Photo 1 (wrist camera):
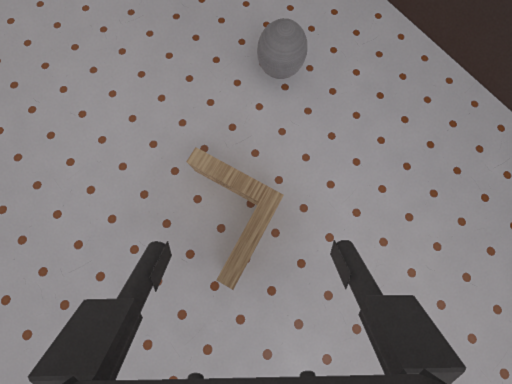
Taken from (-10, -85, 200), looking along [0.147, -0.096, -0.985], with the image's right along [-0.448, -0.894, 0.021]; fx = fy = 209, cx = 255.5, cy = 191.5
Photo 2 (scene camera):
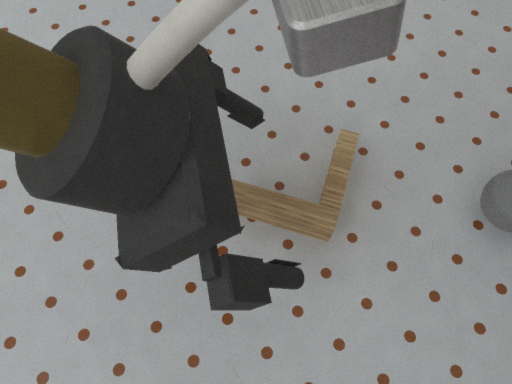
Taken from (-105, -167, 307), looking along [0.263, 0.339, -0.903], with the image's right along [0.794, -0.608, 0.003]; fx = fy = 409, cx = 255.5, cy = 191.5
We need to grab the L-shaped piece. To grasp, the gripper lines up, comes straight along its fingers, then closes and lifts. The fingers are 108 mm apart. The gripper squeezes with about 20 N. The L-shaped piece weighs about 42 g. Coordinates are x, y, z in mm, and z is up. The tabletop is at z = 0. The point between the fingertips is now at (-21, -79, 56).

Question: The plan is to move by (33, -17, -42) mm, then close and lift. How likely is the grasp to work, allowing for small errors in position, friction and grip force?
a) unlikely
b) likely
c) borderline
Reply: b
